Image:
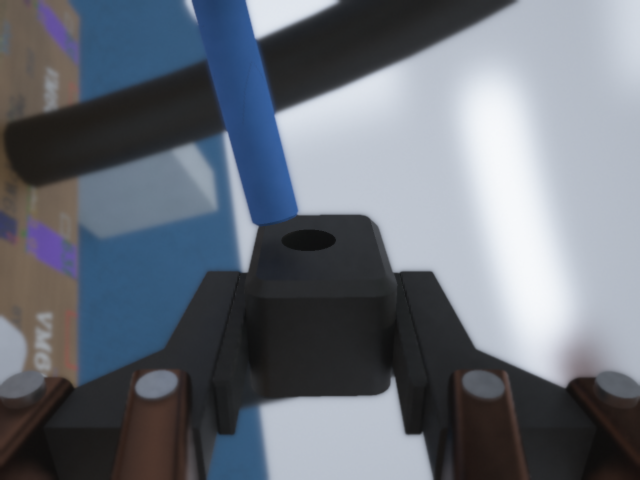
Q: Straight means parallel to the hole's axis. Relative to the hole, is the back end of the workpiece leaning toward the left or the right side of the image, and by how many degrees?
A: Toward the left side, 13 degrees

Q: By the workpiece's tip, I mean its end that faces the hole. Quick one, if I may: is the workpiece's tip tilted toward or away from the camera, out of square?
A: Toward

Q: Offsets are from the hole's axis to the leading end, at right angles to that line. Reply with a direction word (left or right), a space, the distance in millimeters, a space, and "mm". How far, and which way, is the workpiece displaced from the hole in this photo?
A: left 5 mm
